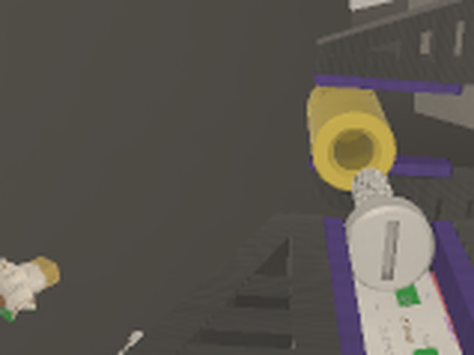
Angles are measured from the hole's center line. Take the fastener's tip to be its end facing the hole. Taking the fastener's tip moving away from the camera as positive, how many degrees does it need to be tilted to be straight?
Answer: -7°

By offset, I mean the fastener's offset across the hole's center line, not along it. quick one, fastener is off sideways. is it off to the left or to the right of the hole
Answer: to the right

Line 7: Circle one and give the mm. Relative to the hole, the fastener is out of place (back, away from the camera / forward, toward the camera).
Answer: Forward, toward the camera, 1.6 mm
